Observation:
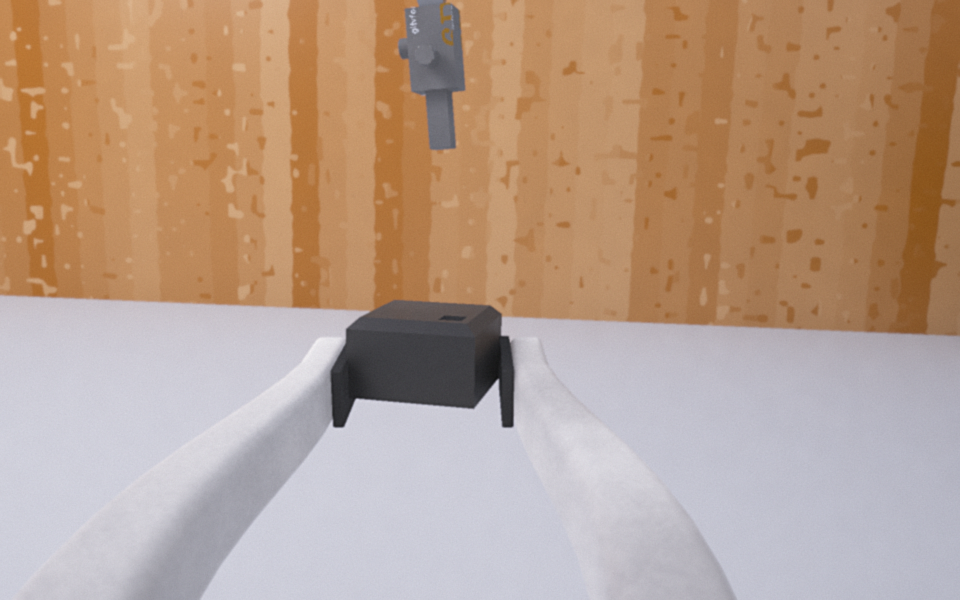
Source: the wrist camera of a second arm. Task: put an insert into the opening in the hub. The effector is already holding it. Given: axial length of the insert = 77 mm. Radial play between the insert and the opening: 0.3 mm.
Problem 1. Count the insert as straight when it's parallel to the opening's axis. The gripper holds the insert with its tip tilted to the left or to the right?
The tip is tilted to the right.

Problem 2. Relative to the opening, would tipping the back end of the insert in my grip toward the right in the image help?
Yes

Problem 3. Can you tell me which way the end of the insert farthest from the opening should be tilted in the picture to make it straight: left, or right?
Right

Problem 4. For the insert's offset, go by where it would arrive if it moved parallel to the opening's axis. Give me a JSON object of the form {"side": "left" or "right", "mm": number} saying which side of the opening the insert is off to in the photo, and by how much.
{"side": "left", "mm": 2.2}
